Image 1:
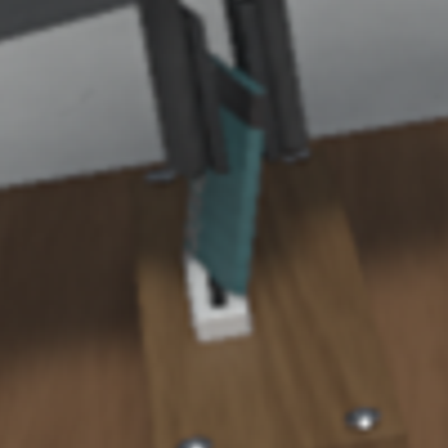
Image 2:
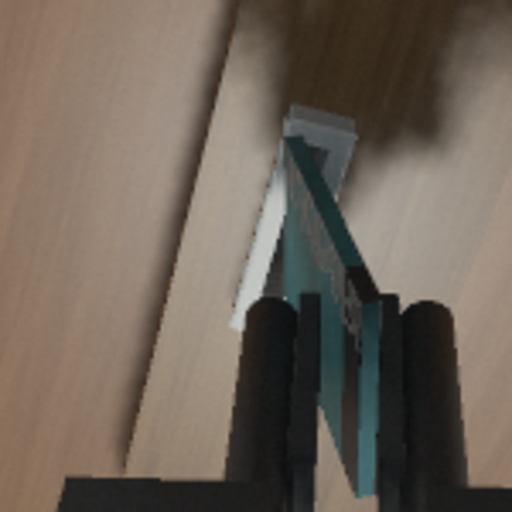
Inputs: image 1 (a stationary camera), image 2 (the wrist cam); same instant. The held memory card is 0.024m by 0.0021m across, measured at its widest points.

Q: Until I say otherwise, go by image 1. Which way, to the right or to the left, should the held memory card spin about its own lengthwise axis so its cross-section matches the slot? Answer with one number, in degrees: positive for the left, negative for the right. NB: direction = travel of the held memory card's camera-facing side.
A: 15
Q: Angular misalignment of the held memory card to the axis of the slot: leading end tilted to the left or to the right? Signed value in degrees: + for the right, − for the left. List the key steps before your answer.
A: Leading end at [214, 274]
30 mm back along its center line: [233, 85]
If it were straight, that would be at [181, 90]
The difference has a component of 52.5 px to the right
At about 6.76 px/mm, that's 52.5 / 6.76 = 7.8 mm
Its back end leans asin(7.8 / 30) = 15° that way, so its leading end points to the left
Answer: -15
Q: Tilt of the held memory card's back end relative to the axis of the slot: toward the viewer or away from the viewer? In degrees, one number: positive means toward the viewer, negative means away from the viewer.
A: -4
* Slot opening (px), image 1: [215, 280]
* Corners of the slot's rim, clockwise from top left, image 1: [201, 255], [219, 252], [228, 307], [210, 310]
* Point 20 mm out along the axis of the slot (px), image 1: [193, 158]
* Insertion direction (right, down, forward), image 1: [0.08, 0.92, 0.38]
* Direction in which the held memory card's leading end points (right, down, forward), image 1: [-0.16, 0.95, 0.26]
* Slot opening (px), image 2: [289, 237]
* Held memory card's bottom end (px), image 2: [293, 228]
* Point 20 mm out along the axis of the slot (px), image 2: [280, 343]
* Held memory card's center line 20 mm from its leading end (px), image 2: [337, 330]
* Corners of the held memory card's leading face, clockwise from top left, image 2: [283, 136], [302, 133], [302, 311], [285, 314]
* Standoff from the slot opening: 0.4 mm
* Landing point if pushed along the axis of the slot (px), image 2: [293, 226]
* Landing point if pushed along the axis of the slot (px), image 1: [214, 276]
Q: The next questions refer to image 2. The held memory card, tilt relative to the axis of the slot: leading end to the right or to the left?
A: Left
